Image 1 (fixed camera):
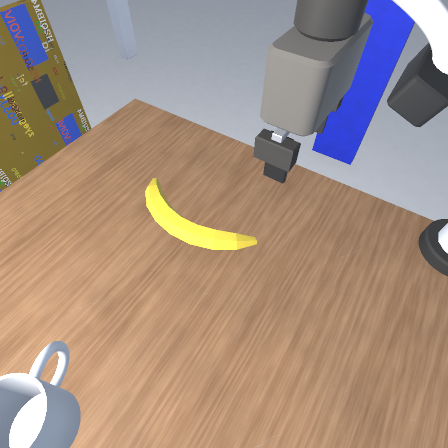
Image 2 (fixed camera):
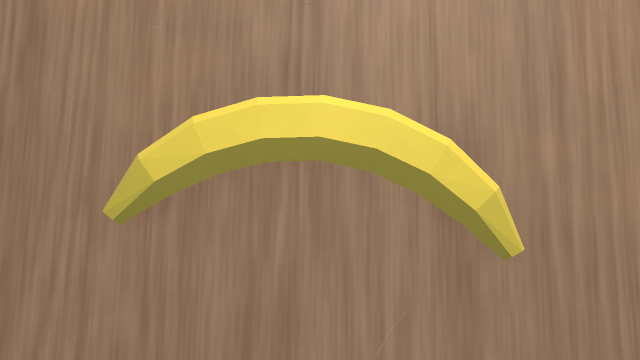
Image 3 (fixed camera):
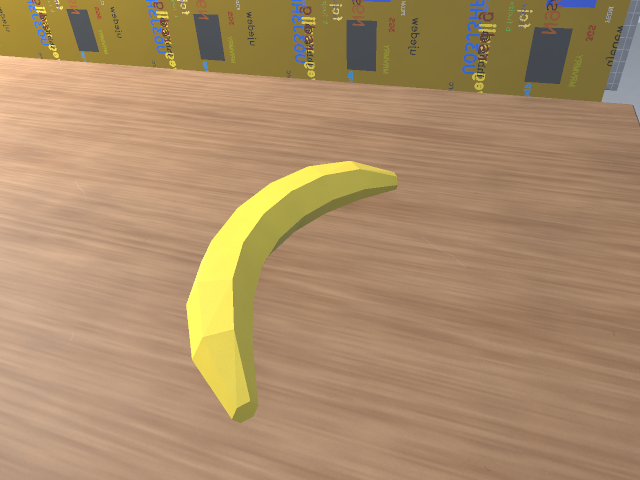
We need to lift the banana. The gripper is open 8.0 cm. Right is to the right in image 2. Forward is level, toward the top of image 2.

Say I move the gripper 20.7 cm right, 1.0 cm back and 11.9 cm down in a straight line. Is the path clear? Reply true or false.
true
